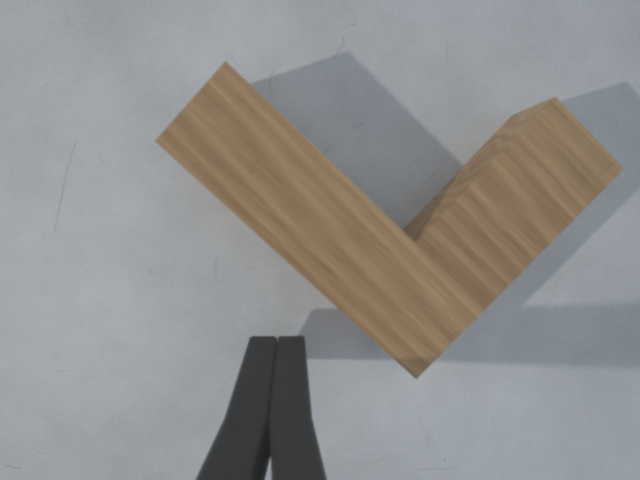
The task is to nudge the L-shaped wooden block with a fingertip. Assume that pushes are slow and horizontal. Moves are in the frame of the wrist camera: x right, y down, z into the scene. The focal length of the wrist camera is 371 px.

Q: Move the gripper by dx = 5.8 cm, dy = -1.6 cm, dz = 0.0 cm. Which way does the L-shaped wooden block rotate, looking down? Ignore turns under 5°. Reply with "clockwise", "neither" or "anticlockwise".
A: anticlockwise
